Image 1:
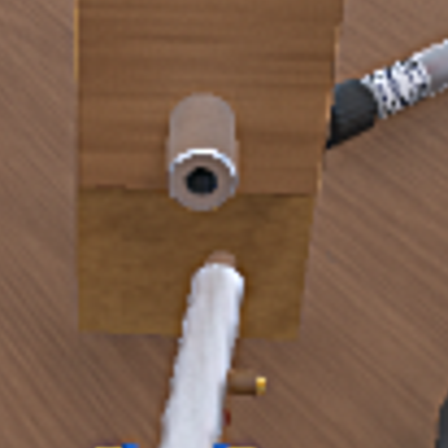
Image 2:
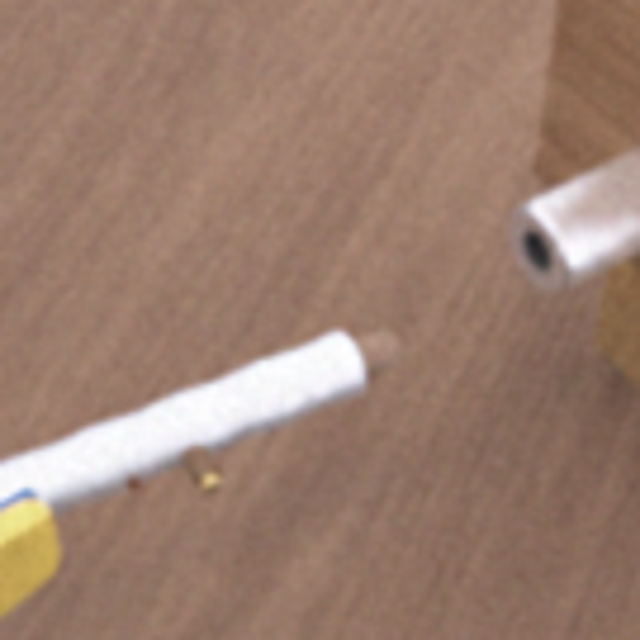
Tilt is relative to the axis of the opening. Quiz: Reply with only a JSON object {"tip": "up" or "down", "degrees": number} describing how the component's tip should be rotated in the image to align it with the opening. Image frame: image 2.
{"tip": "up", "degrees": 5}

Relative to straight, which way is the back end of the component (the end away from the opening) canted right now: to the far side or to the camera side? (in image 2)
Far side

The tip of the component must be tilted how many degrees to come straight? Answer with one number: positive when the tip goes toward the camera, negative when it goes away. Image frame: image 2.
-3°

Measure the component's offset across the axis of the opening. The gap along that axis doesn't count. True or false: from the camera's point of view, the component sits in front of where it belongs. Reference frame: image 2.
True

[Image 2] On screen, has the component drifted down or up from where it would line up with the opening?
Down

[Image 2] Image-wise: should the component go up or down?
Up
